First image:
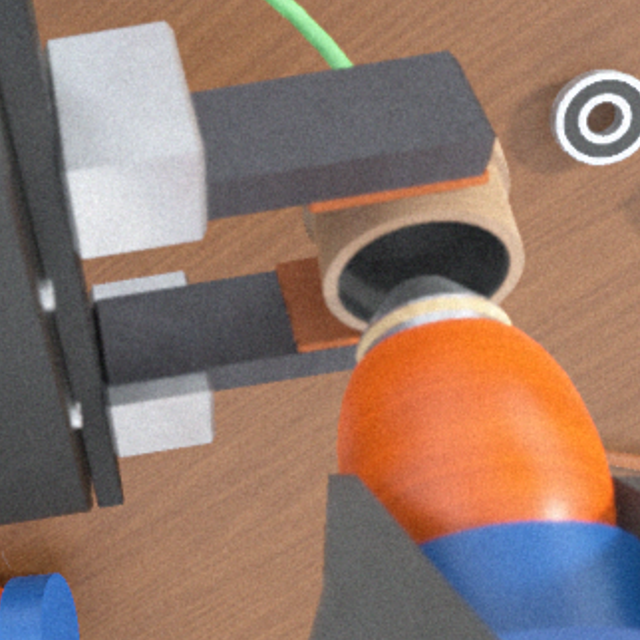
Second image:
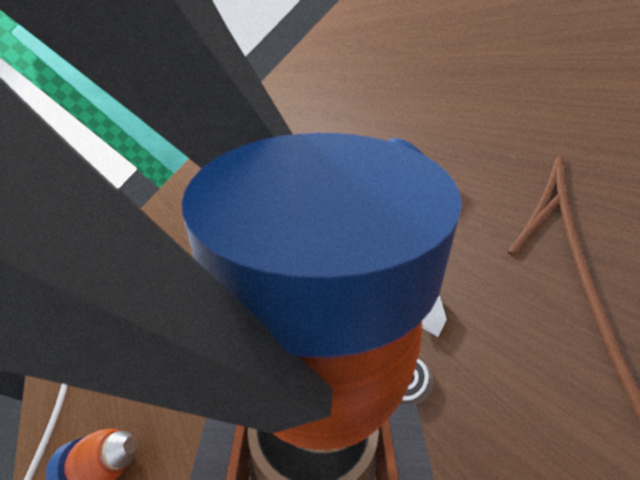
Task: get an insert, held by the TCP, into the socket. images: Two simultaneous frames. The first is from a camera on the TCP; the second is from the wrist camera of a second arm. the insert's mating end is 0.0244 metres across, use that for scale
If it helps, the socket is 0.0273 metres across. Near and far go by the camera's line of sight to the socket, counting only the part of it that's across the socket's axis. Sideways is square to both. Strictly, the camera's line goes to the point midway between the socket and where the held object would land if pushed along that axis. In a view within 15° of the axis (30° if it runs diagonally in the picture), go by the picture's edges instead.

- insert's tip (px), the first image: (420, 298)
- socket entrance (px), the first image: (422, 278)
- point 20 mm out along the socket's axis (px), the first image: (445, 376)
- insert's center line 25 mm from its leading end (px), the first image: (454, 422)
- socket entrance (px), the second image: (313, 422)
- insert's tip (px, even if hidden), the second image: (323, 419)
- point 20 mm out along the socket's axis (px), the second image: (313, 377)
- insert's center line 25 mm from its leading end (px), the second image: (322, 357)
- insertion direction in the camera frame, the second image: [-0.02, 0.78, 0.63]
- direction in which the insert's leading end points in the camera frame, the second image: [0.01, 0.79, 0.61]
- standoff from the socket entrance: 2 mm
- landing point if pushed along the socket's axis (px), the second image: (322, 424)
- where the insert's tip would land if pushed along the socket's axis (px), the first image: (417, 287)
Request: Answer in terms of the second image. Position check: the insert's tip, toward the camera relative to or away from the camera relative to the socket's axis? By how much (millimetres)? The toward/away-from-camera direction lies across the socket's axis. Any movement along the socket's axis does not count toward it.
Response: 0 mm
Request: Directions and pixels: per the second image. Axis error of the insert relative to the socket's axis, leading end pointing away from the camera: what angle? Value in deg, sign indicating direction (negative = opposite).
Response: -1.2
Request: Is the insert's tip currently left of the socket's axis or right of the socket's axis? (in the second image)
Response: right
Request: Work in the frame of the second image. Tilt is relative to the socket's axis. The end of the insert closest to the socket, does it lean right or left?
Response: It leans right.
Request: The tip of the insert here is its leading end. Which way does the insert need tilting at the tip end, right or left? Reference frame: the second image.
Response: Left
